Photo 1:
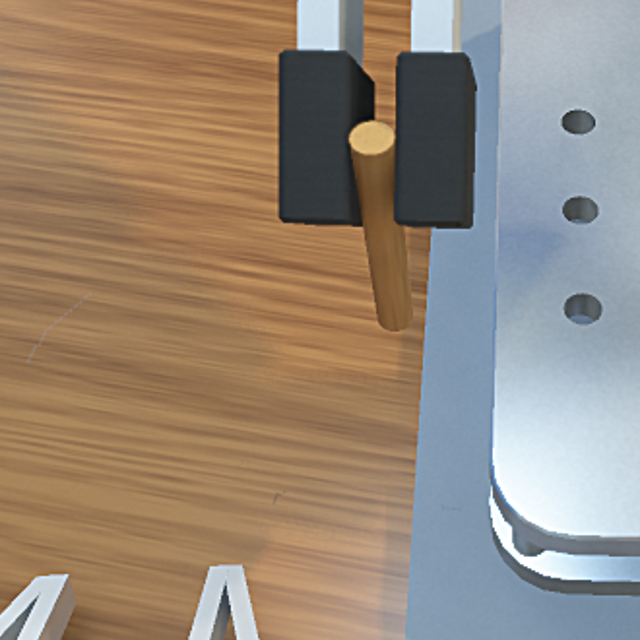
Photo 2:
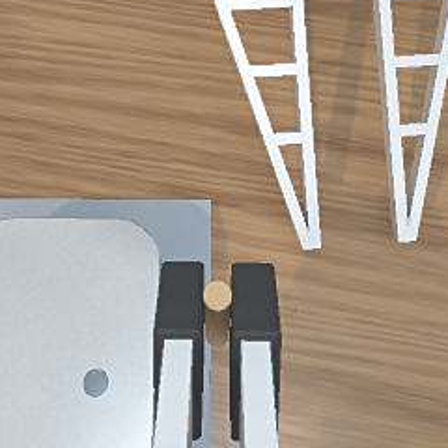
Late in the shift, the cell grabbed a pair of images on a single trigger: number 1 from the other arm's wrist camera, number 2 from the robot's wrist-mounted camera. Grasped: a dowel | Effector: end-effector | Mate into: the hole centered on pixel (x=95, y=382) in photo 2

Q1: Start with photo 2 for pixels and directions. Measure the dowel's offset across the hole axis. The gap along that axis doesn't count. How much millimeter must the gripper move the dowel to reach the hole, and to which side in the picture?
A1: 24.4 mm to the left
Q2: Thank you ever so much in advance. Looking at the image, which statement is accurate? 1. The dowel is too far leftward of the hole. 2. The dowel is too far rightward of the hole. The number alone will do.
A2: 2
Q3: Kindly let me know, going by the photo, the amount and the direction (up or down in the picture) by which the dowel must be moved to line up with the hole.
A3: Down, 7.3 mm
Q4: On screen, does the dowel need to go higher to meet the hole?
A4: No
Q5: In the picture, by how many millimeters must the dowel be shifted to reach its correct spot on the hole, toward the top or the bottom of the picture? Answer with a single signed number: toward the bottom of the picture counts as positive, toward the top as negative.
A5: +7.3 mm
